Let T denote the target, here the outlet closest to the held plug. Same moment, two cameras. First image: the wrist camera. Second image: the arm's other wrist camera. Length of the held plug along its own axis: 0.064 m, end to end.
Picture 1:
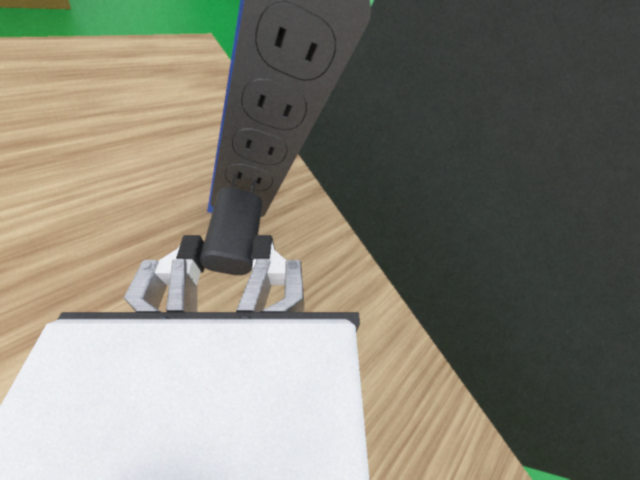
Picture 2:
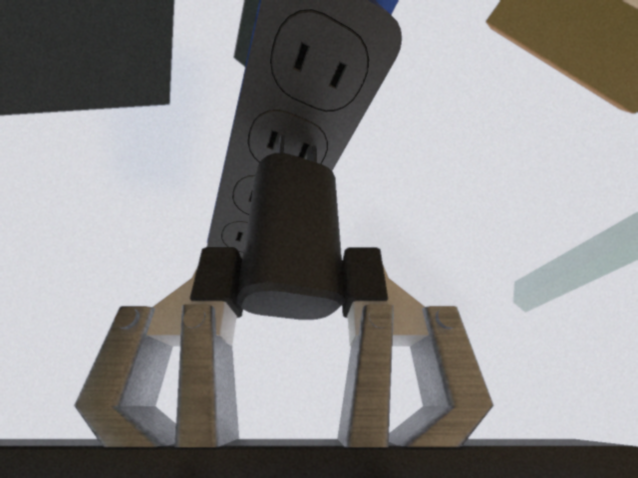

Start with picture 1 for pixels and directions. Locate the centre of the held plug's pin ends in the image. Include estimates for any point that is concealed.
[244, 180]
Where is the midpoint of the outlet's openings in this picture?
[249, 178]
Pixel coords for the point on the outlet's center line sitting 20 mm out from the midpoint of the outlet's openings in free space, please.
[245, 204]
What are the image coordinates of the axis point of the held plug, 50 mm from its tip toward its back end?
[231, 243]
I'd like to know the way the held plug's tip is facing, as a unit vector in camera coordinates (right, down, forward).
[0.01, -0.83, 0.56]
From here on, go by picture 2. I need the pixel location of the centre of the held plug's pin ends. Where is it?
[296, 146]
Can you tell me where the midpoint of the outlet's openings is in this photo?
[288, 146]
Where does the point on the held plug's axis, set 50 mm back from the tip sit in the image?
[292, 259]
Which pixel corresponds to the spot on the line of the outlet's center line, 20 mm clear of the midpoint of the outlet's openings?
[286, 176]
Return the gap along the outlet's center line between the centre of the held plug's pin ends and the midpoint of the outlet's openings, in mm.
1 mm
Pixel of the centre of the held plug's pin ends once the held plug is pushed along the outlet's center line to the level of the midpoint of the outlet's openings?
[296, 144]
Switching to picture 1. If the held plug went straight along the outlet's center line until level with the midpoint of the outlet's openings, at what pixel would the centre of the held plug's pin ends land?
[244, 178]
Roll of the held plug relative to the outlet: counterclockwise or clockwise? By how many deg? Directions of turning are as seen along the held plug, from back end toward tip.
counterclockwise, 1°
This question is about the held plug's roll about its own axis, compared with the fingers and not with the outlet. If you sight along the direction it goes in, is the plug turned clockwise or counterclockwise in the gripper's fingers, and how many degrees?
Clockwise, 22 degrees
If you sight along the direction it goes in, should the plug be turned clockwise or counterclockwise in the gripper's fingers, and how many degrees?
Counterclockwise, 22 degrees
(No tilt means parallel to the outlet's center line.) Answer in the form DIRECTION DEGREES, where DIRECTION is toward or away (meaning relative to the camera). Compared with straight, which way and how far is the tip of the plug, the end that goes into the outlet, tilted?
away 9
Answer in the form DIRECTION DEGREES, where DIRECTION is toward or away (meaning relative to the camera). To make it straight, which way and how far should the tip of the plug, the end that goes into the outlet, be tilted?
toward 9
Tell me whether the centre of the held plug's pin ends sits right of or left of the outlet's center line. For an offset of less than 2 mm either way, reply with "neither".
left
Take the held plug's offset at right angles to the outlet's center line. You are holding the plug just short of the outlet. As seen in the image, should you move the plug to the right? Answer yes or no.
Yes
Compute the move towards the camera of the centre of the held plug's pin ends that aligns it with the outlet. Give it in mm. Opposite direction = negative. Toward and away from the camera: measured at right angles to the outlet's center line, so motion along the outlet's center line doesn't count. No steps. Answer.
1
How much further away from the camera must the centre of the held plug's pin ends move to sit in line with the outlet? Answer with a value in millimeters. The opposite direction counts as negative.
-1
